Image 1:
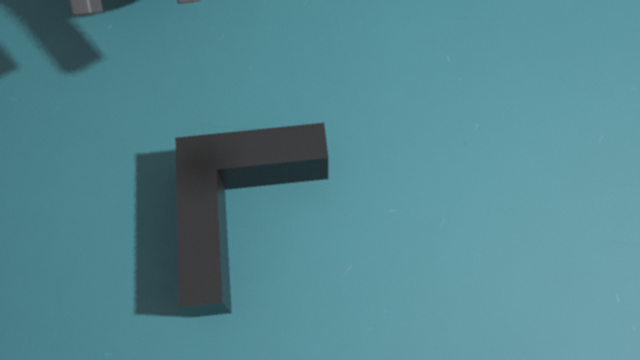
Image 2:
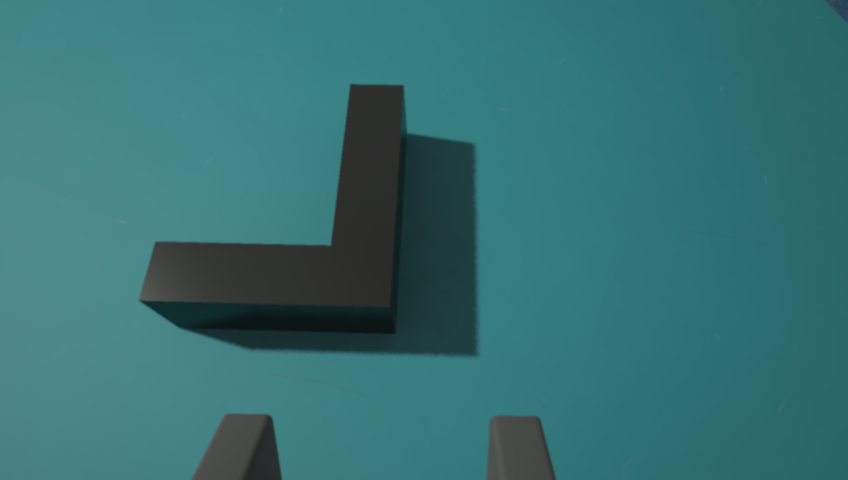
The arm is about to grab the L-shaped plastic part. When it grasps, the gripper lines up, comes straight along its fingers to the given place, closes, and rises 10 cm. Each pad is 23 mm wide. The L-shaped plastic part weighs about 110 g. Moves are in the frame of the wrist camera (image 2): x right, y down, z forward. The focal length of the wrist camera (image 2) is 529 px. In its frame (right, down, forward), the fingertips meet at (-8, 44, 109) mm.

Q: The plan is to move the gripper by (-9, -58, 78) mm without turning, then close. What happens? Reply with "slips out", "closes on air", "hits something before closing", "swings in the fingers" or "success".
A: closes on air

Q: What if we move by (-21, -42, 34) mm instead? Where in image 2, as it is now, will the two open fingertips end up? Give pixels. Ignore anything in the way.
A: (235, 247) and (393, 248)

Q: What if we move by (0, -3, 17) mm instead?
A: (299, 412) and (478, 413)

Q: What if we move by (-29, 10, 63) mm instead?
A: (242, 405) and (374, 406)

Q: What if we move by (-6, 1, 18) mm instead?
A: (276, 425) and (454, 427)

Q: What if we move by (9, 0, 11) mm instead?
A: (330, 433) and (519, 435)
